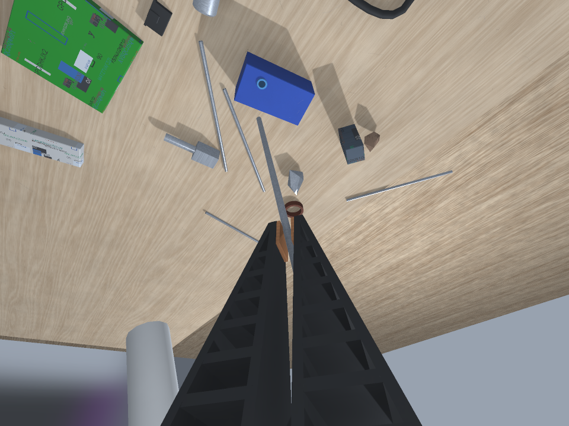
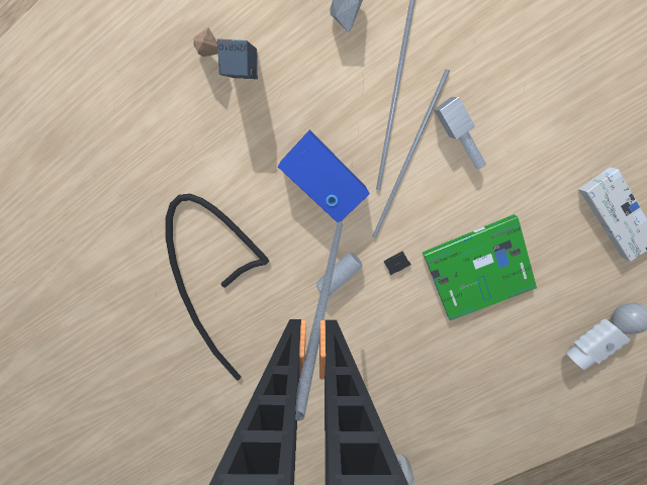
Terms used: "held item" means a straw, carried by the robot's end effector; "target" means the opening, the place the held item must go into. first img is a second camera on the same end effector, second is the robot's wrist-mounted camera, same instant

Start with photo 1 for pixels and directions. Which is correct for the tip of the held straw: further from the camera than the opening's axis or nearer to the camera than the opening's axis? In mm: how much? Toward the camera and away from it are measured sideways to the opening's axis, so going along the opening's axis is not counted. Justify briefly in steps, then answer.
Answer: Photo 1: tip at (258, 118), opening at (261, 84)
Photo 2: tip at (339, 224), opening at (331, 200)
Let g be the gap along the axis, d the offset away from photo 1's camera, and s the offset to the right in photo 1
s ≈ -3.1 mm
In photo 1 it looks 26.8 mm out along the axis: 0.4 g + 0.92 d + 0.01 s = 26.8
In photo 2 it looks 17.7 mm out along the axis: 0.27 g - 0.83 d - 0.49 s = 17.7
Solving: g = 64.0 mm, d = 1.3 mm
So: Further, 1.3 mm
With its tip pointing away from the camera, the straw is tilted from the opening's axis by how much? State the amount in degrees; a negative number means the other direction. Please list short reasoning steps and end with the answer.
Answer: Tip at (258, 118)
50 mm back along its center line: (266, 150)
If it were straight, that would be at (258, 154)
The difference has a component of 4.2 px nearer to the camera
At about 1.14 px/mm, that's 4.2 / 1.14 = 3.7 mm
Its back end leans asin(3.7 / 50) = 4° that way, so its tip points further from the camera
So: 4
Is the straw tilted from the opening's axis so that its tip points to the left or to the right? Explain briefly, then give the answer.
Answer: Tip at (258, 118)
50 mm back along its center line: (266, 150)
If it were straight, that would be at (258, 154)
The difference has a component of 7.9 px to the right
At about 1.38 px/mm, that's 7.9 / 1.38 = 5.7 mm
Its back end leans asin(5.7 / 50) = 7° that way, so its tip points to the left
So: Left
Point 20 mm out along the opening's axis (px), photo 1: (262, 93)
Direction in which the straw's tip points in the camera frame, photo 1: [-0.18, -0.69, 0.70]
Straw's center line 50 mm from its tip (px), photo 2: (333, 253)
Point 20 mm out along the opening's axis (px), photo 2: (332, 207)
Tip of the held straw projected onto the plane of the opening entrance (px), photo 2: (335, 200)
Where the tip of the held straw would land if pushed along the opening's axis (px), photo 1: (258, 85)
